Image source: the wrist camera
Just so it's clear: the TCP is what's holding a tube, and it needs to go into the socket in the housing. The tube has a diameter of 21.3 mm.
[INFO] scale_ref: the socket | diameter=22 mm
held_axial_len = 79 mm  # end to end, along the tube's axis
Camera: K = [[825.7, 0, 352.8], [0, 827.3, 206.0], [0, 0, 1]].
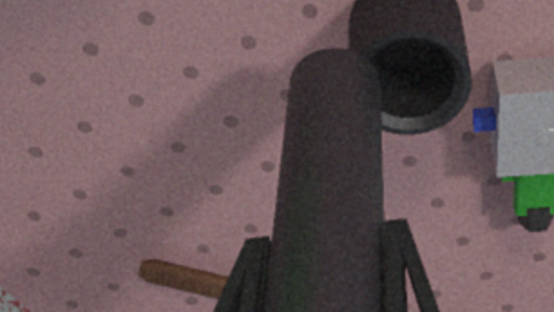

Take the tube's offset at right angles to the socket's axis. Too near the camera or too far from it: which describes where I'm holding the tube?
Too near the camera.
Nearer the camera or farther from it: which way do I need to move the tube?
Farther from it.
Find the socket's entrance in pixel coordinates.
[409, 85]
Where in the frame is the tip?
[334, 87]
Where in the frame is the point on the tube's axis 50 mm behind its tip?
[328, 238]
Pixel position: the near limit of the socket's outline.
[410, 45]
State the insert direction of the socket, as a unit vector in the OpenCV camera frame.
[0.01, -0.68, 0.74]
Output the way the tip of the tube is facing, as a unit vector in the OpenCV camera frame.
[0.01, -0.68, 0.74]
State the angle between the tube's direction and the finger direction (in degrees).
2°
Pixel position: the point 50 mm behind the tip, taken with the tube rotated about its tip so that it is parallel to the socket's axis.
[328, 238]
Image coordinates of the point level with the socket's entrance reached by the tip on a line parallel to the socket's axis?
[335, 82]
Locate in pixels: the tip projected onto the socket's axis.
[409, 90]
